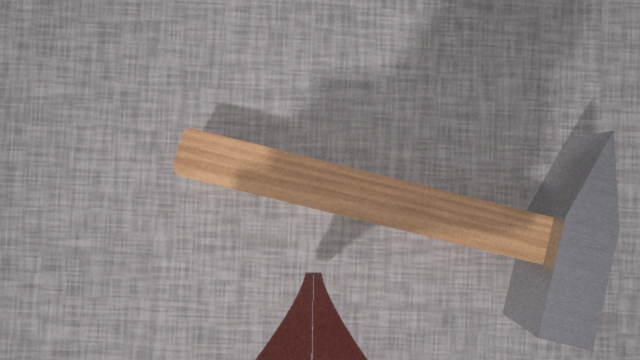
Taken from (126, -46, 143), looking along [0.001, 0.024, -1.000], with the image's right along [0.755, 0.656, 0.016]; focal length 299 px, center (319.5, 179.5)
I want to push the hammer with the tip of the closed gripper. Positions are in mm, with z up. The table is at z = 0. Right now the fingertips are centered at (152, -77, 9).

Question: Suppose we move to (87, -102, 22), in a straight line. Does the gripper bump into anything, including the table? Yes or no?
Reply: No

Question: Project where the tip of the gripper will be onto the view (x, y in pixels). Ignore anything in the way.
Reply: (149, 226)

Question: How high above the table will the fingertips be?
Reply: 22 mm
